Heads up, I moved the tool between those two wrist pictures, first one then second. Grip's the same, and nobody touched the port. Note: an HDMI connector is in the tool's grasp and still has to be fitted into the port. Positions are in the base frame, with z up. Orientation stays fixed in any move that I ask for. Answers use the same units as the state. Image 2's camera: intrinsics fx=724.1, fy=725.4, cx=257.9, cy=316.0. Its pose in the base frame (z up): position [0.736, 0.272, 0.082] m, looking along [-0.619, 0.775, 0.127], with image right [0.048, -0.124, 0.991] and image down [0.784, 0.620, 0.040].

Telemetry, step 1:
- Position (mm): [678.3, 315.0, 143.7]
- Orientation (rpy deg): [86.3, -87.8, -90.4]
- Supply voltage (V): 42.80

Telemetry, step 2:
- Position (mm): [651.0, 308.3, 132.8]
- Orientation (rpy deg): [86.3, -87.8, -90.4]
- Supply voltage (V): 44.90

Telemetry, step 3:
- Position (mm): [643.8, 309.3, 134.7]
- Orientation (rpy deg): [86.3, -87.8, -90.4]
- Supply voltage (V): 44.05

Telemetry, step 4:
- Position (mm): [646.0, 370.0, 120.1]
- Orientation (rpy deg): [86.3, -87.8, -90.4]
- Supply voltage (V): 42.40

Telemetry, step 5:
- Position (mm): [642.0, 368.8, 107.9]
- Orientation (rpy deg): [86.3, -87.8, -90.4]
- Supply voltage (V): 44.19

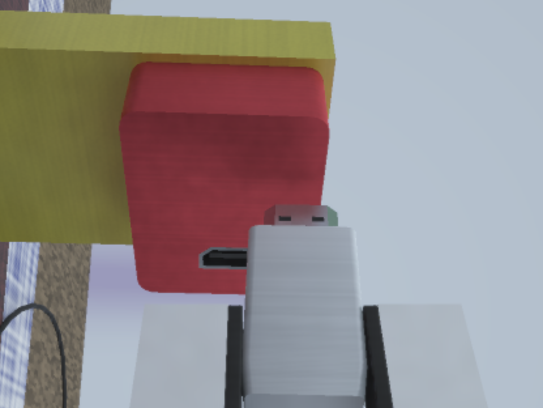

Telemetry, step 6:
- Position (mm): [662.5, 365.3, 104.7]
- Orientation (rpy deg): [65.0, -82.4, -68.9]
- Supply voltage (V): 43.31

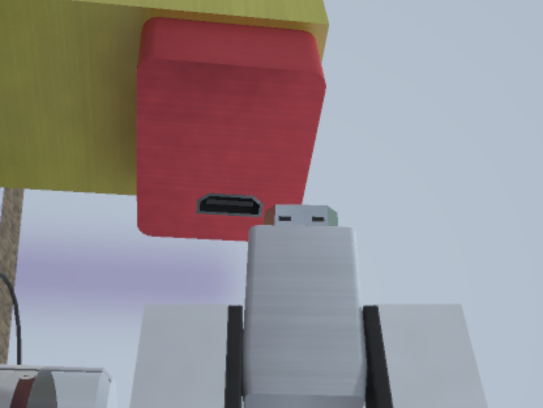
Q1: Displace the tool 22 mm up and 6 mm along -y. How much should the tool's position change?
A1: [0.0, -6.0, 22.0]

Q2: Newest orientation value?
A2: [65.0, -82.4, -68.9]
